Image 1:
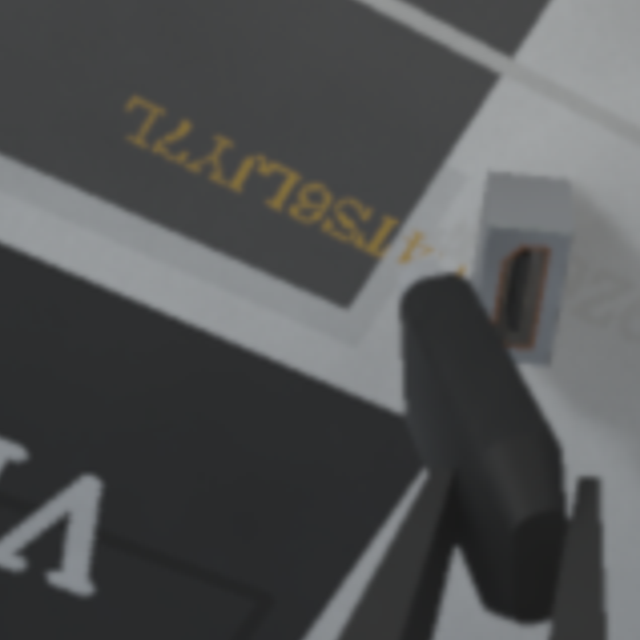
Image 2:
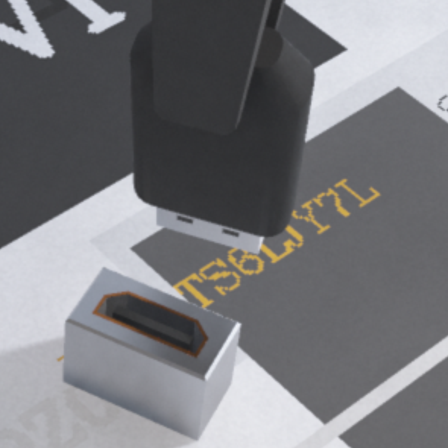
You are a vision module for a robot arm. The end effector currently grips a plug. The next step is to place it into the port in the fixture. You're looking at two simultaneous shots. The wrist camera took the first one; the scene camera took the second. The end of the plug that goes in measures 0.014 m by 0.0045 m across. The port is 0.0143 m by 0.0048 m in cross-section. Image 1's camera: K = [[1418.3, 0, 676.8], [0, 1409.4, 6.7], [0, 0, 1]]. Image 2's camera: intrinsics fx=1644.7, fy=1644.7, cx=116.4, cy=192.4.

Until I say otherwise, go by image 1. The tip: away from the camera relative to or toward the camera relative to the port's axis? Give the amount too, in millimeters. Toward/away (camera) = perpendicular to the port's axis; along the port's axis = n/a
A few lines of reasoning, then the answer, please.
Image 1: tip at (418, 310), port at (519, 297)
Image 2: tip at (211, 226), port at (153, 320)
Let g be the gap along the axis, d the offset away from image 1's camera, and s the offset to the right in image 1
s ≈ -12.1 mm
In image 1 it looks 0.9 mm out along the axis: 0.55 g + 0.83 d + 0.05 s = 0.9
In image 2 it looks 6.4 mm across the axis (right is positive): -0.96 d - 0.27 s = 6.4
Solving: g = 7.7 mm, d = -3.3 mm
Answer: 3.3 mm toward
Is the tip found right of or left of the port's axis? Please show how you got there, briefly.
Tip at (418, 310), port at (519, 297)
Gap along the axis ≈ 7.7 mm
Pushed straight in, it lands at (421, 274)
Its miss has a component of 98.7 px left
Scale that way ≈ 8.14 px/mm
Offset = 98.7 / 8.14 = 12.1 mm
Answer: Left
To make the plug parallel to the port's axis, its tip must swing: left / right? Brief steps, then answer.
Tip at (418, 310)
30 mm back along its center line: (491, 463)
If it were straight, that would be at (402, 483)
The difference has a component of 87.9 px right
At about 10.2 px/mm, that's 87.9 / 10.2 = 8.6 mm
Its rear end leans asin(8.6 / 30) = 17° that way, so its tip points left
Answer: Right
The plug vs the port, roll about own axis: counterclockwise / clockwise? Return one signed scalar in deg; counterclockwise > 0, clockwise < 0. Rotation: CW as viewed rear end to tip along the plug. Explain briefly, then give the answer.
Across its tip, its midline runs from (399, 314) to (437, 306)
Matched to the port, that would run from (399, 311) to (436, 309)
So it's rolled about 9° counterclockwise
Answer: 9
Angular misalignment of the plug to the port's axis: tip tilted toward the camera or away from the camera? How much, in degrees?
2° away
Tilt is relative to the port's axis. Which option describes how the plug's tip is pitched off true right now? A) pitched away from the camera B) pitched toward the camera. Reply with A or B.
A
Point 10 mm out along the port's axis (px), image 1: (520, 344)
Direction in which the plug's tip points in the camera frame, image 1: [-0.40, -0.33, 0.85]
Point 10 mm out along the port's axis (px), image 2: (158, 270)
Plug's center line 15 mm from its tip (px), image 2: (215, 172)
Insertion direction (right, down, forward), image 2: [-0.05, 0.69, 0.72]
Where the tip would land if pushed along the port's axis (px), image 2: (206, 264)
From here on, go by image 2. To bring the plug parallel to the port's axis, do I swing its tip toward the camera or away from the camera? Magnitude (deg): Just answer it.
17° toward
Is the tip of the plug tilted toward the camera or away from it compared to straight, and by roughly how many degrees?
Away from the camera, 17°
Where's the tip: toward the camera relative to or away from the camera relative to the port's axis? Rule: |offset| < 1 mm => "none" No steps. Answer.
Away
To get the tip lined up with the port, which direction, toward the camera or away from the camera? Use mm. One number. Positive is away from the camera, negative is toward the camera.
-10.9
